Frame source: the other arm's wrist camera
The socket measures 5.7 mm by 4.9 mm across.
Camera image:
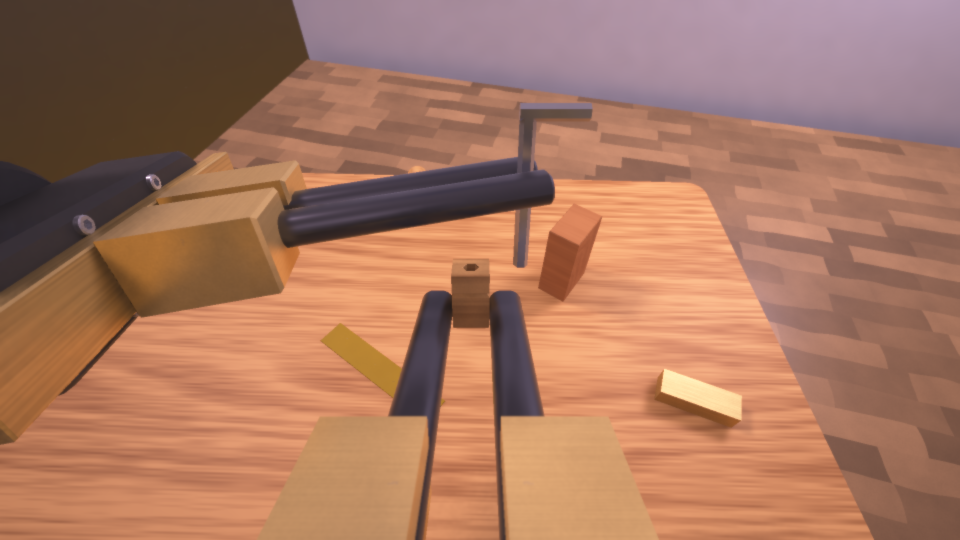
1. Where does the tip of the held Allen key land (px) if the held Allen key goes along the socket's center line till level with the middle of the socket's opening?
[519, 268]
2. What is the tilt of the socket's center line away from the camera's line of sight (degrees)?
60
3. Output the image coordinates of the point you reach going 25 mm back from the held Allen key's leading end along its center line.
[523, 198]
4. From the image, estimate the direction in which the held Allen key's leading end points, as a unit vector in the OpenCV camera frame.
[0.00, 0.86, 0.51]
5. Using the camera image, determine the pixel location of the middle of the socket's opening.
[470, 267]
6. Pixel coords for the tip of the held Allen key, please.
[520, 265]
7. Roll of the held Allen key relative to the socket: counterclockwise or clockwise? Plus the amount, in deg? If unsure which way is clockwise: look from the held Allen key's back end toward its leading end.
Unclear from this view: somewhere between 28 degrees clockwise and 4 degrees counterclockwise. I'd look again from closer, or from another side.
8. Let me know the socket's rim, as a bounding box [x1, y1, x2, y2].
[463, 263, 478, 270]
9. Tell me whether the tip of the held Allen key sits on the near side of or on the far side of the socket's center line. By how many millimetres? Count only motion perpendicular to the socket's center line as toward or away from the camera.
0.6 mm to the near side
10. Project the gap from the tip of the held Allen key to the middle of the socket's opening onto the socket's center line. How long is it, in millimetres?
1.5 mm
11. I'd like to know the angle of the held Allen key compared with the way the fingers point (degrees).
96
